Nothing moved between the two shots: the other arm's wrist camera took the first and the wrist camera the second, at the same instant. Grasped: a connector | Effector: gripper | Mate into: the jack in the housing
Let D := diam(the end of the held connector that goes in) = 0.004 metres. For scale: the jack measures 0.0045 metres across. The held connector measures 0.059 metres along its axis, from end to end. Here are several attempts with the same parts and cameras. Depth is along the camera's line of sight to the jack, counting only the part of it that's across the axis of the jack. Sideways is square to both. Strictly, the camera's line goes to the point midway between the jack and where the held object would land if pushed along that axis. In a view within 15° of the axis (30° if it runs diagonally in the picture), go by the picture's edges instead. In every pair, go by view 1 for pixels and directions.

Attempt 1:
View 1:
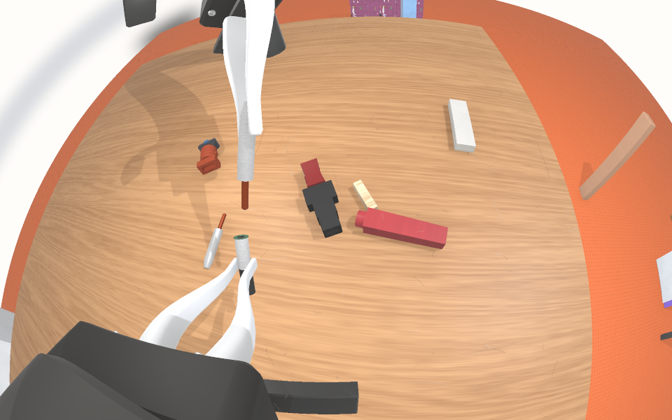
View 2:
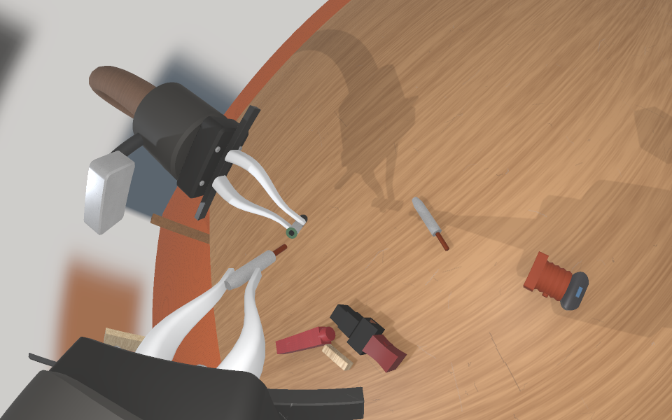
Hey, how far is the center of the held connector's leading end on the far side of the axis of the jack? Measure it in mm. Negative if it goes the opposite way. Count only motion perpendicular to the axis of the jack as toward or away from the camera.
0.9

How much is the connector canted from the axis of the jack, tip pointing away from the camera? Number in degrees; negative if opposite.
15.3

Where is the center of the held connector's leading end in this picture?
(244, 208)

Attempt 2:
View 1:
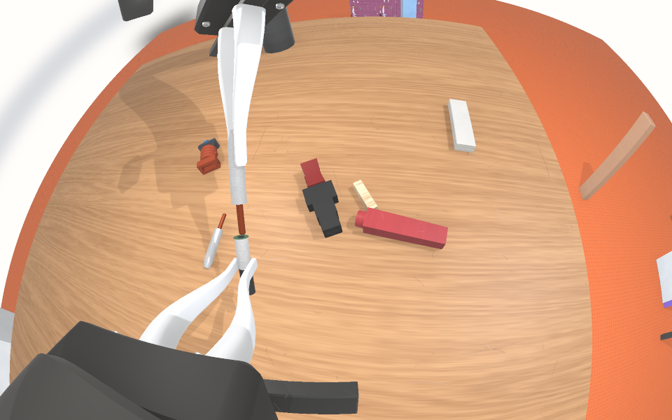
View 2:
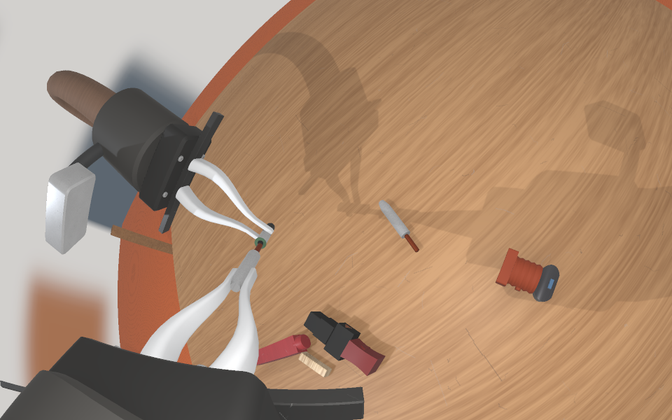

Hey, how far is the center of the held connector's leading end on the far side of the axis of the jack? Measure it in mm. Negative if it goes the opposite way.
0.3

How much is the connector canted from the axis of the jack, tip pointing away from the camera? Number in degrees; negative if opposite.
0.0

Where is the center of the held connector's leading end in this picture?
(242, 234)
